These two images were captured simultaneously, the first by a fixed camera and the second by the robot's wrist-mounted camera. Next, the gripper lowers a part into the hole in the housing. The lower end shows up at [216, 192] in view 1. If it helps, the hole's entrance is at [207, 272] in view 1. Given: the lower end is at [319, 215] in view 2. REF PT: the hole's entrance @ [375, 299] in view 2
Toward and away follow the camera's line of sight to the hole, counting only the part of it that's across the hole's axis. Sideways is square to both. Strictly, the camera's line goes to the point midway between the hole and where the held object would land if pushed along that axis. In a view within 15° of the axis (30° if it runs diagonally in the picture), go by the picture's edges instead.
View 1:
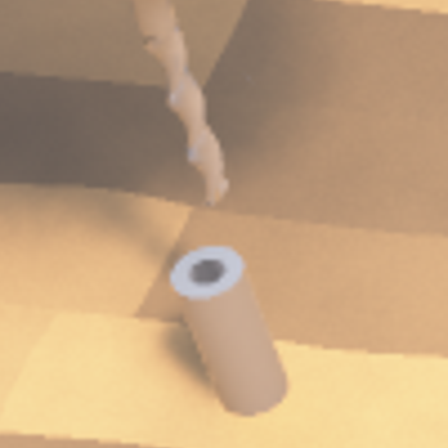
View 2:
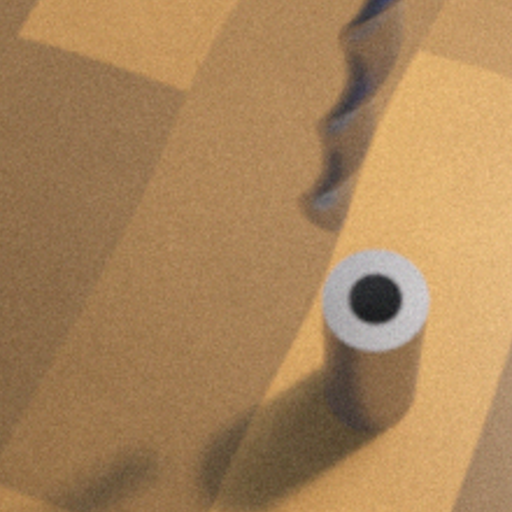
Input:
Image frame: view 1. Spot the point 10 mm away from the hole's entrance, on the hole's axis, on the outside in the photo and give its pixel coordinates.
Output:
[186, 221]
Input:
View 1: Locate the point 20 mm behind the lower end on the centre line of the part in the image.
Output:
[185, 102]
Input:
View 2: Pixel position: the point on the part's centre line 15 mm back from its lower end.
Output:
[346, 120]
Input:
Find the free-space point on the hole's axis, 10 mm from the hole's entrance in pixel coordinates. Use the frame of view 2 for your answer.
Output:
[378, 253]
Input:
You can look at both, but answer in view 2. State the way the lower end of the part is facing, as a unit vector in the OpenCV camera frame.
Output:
[-0.21, 0.61, 0.76]
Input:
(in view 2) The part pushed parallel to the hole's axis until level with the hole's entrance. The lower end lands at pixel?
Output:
[320, 260]
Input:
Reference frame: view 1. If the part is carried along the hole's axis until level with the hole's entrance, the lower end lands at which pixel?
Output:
[235, 241]
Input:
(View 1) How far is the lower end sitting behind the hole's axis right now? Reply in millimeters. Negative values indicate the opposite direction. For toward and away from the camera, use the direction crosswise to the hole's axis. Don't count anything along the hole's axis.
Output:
3.9
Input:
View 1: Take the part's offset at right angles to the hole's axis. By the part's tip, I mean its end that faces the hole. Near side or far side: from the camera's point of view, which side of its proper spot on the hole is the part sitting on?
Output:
Far side
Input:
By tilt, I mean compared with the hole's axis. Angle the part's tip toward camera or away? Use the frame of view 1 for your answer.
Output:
toward
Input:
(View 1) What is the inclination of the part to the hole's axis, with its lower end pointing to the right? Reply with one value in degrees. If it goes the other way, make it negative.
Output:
-1.2
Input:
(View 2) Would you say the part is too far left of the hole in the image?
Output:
Yes
